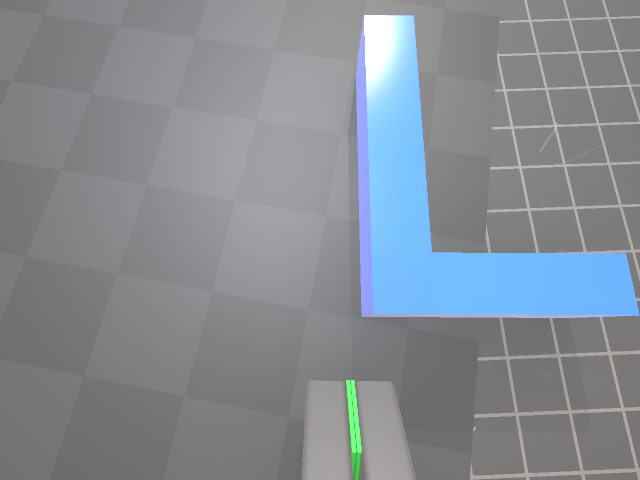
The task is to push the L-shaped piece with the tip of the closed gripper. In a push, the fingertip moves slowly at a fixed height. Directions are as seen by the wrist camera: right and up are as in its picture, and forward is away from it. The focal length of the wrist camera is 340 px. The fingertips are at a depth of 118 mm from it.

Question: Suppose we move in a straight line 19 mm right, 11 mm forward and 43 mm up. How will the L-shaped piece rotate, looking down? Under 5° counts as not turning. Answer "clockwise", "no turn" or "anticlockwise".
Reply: no turn

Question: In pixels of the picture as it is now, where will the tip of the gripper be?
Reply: [397, 272]

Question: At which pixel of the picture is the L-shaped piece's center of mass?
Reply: [426, 208]
